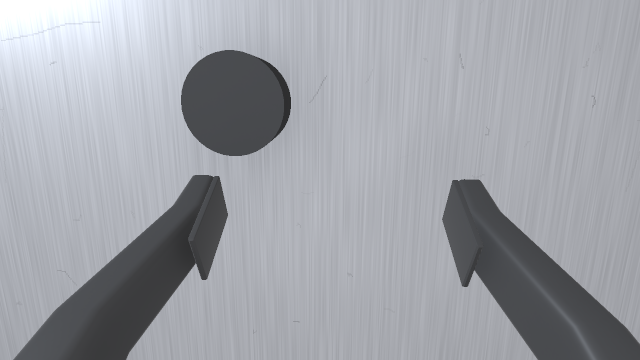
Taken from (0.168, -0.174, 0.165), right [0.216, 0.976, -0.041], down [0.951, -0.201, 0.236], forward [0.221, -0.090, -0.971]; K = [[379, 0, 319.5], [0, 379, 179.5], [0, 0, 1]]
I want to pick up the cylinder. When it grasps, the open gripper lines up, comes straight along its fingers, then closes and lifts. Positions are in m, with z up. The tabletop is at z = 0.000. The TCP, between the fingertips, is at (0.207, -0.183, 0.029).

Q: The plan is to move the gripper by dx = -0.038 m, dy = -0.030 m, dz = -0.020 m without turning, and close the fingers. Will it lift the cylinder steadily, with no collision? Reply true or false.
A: true

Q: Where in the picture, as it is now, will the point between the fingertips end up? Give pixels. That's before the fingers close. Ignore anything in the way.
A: (242, 110)

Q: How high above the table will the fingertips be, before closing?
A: 0.009 m

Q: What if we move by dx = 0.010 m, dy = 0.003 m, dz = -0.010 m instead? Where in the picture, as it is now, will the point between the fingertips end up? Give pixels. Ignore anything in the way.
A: (346, 213)

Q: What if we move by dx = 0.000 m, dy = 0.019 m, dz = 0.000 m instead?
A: (386, 187)

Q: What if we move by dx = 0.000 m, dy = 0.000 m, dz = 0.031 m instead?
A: (333, 227)

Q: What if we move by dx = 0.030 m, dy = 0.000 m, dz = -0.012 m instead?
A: (349, 255)

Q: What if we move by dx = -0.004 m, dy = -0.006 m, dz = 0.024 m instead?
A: (310, 210)
